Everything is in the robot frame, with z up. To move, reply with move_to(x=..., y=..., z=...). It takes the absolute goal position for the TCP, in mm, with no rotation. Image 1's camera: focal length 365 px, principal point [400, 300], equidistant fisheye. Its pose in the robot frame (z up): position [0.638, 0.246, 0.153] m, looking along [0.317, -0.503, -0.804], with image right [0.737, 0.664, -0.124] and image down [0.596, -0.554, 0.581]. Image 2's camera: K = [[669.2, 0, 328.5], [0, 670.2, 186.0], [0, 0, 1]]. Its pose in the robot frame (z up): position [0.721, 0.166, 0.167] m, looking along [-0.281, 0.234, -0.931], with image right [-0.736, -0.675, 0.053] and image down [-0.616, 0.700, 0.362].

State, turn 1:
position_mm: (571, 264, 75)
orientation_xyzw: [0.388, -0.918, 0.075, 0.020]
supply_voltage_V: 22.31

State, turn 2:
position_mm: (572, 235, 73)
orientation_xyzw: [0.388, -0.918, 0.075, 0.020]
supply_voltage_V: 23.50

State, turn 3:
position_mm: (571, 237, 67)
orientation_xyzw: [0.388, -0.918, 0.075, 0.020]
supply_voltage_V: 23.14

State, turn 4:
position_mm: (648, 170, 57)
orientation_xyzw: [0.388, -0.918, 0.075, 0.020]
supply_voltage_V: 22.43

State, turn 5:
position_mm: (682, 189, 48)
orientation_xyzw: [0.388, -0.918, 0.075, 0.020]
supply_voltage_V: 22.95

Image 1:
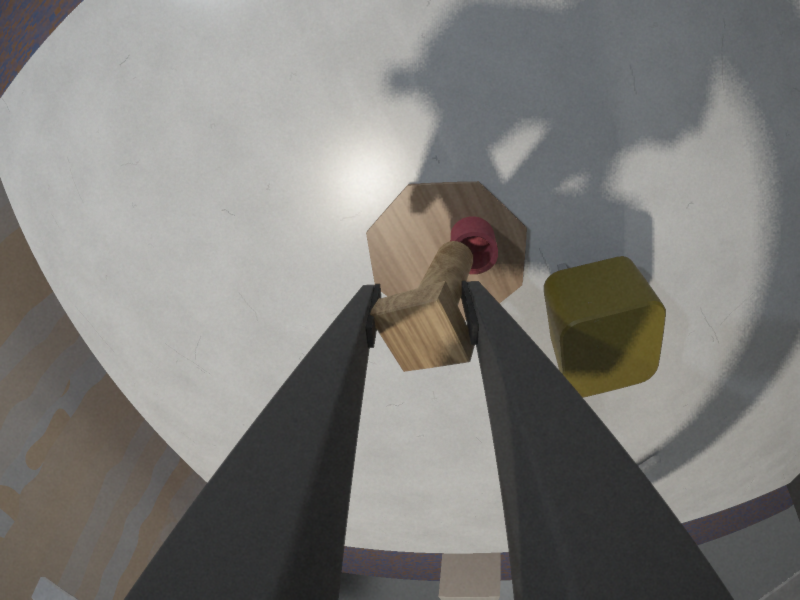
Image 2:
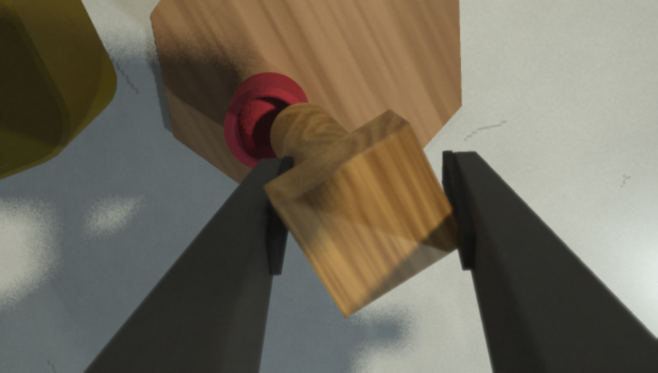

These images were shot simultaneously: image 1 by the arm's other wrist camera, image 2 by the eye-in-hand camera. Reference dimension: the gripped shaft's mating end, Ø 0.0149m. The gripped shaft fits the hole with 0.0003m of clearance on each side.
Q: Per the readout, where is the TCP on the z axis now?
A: 48 mm
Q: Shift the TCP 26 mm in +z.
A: move_to(x=682, y=189, z=74)
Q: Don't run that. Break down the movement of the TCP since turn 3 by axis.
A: (111, -48, -19)
